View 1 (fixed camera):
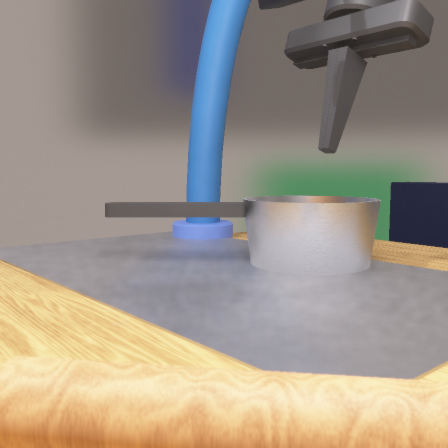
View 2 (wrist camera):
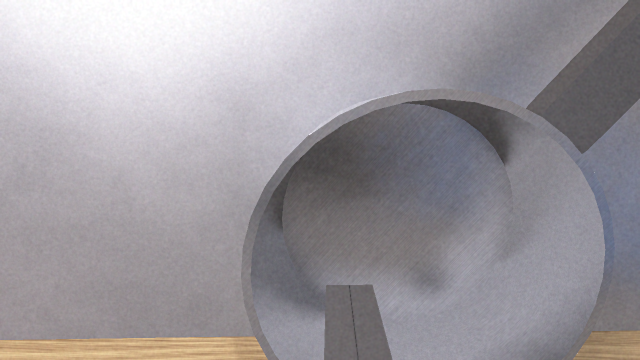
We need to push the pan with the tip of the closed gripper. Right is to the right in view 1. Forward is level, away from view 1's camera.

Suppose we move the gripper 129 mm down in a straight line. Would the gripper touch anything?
Yes.
